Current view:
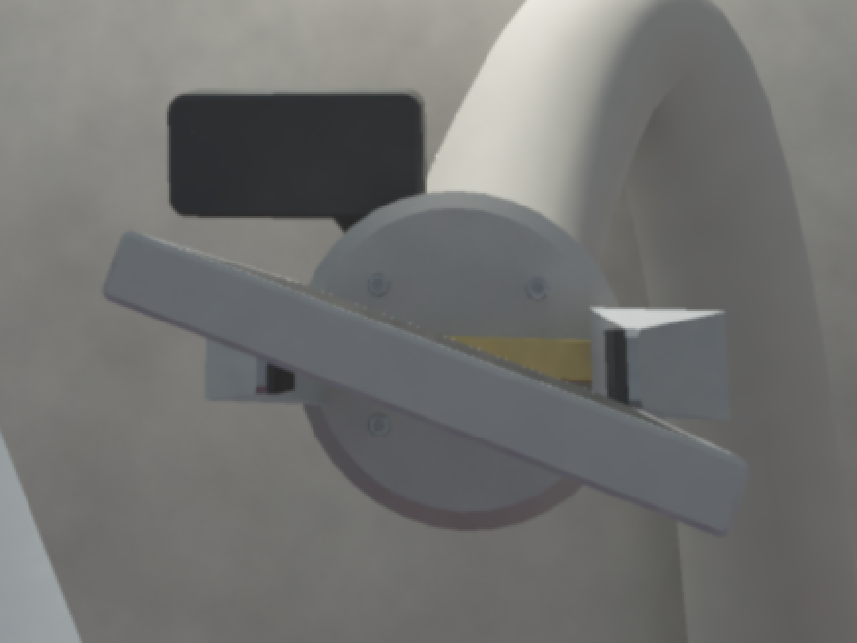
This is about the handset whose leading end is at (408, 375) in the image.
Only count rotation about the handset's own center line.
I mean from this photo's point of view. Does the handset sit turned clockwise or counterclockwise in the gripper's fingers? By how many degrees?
clockwise, 19°

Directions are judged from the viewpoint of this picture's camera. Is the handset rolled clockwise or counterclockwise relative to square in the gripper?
clockwise
